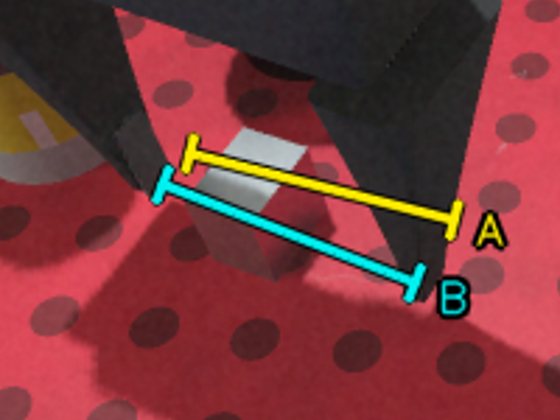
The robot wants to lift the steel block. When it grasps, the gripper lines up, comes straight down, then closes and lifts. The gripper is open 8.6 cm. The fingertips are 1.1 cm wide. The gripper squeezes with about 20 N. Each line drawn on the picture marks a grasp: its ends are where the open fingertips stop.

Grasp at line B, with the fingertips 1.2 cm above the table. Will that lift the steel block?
Yes
